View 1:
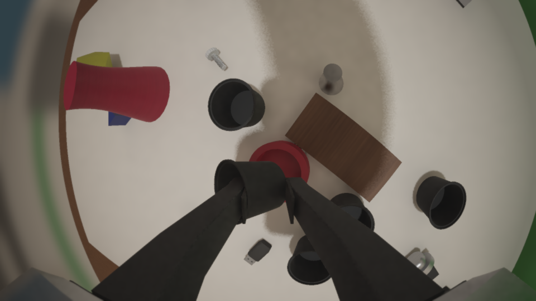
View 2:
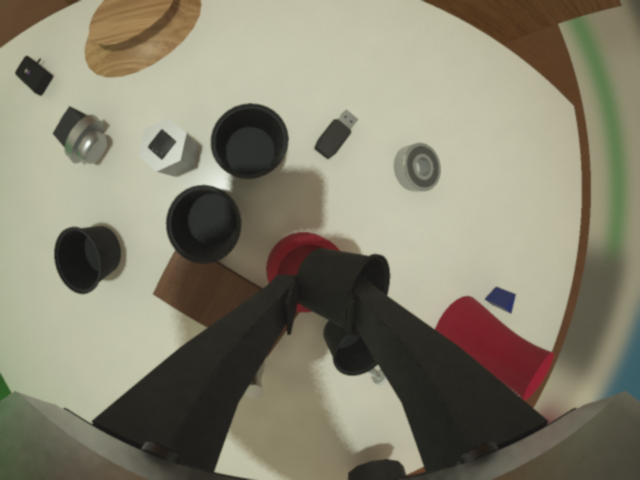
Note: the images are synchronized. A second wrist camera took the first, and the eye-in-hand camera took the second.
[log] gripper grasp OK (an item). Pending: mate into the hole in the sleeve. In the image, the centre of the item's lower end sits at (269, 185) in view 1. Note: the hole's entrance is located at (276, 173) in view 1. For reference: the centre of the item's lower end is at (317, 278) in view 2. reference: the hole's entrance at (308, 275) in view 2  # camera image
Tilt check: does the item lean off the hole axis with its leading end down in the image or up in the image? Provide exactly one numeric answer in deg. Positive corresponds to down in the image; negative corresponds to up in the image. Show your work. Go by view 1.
Leading end at (269, 185)
10 mm back along its center line: (259, 187)
If it were straight, that would be at (266, 189)
The difference has a component of 0.6 px up in the image
At about 1.32 px/mm, that's 0.6 / 1.32 = 0.5 mm
Its rear end leans asin(0.5 / 10) = 3° that way, so its leading end points down in the image
So: 3
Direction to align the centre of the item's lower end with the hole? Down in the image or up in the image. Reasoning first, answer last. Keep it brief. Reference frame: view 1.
Leading end at (269, 185), hole at (276, 173)
Gap along the axis ≈ 20.3 mm
Pushed straight in, it lands at (276, 178)
Its miss has a component of 5.0 px down in the image
Scale that way ≈ 1.14 px/mm
Offset = 5.0 / 1.14 = 4.4 mm
So: Up
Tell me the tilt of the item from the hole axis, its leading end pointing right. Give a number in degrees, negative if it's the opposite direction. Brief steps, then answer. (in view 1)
Leading end at (269, 185)
10 mm back along its center line: (259, 187)
If it were straight, that would be at (266, 189)
The difference has a component of 7.3 px left
At about 1.34 px/mm, that's 7.3 / 1.34 = 5.4 mm
Its rear end leans asin(5.4 / 10) = 33° that way, so its leading end points right
So: 33
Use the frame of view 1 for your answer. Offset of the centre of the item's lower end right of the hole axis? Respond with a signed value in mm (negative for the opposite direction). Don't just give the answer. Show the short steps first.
Leading end at (269, 185), hole at (276, 173)
Gap along the axis ≈ 20.3 mm
Pushed straight in, it lands at (276, 178)
Its miss has a component of 0.4 px left
Scale that way ≈ 1.15 px/mm
Offset = 0.4 / 1.15 = 0.3 mm
So: -0.3
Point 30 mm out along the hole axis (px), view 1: (266, 183)
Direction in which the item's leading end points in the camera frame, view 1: [0.75, -0.03, 0.66]
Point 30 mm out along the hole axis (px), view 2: (321, 291)
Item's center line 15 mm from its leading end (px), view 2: (338, 285)
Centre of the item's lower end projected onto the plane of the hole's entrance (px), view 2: (309, 269)
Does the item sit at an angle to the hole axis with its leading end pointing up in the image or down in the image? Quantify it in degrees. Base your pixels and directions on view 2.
Up, 3°
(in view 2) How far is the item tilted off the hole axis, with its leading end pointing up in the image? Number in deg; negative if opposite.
3
